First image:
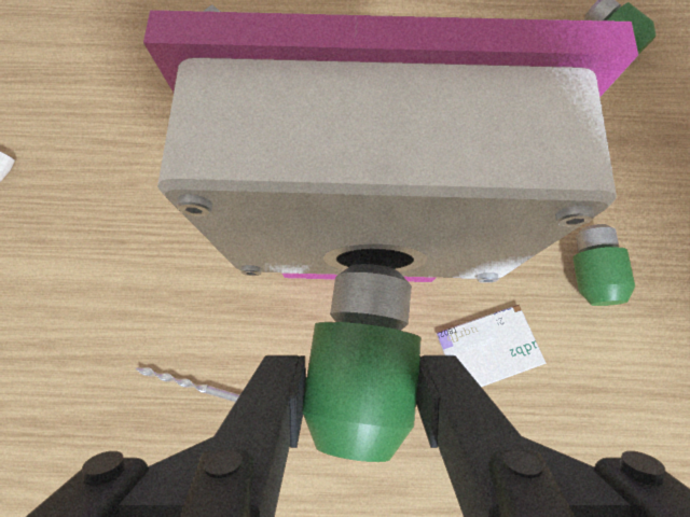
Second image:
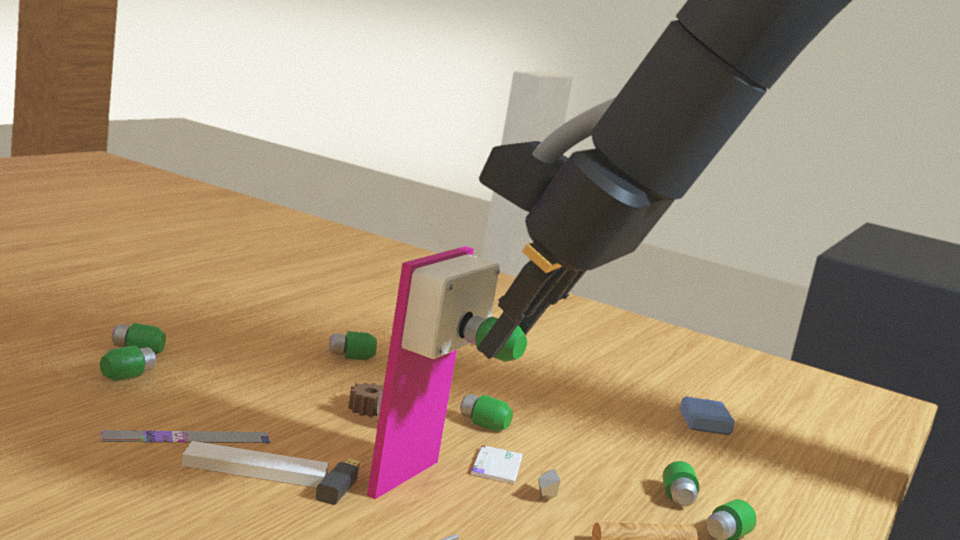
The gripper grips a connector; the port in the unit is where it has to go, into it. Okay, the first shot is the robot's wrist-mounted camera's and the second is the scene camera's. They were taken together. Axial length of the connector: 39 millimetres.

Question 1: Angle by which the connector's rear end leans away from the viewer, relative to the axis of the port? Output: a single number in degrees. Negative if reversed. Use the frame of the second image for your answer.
-5

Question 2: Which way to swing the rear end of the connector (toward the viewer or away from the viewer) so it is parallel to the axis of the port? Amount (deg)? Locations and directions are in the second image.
5° away

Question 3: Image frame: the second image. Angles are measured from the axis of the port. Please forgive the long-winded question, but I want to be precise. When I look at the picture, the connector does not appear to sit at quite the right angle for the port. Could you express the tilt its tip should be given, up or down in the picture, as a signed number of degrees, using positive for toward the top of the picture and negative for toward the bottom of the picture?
-2°

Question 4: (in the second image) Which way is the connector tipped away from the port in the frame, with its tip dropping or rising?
rising
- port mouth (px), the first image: (374, 260)
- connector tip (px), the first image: (374, 271)
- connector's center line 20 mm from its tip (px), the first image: (364, 358)
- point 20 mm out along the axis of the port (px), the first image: (373, 347)
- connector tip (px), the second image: (469, 327)
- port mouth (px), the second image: (466, 325)
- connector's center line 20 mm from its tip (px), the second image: (494, 337)
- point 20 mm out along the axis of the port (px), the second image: (493, 334)
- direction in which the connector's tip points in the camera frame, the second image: [-0.80, -0.28, 0.52]
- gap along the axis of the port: 2.6 mm
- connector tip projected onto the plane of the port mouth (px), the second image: (465, 326)
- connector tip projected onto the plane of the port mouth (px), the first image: (374, 261)

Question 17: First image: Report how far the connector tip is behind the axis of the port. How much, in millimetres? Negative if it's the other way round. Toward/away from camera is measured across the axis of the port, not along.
+1.0
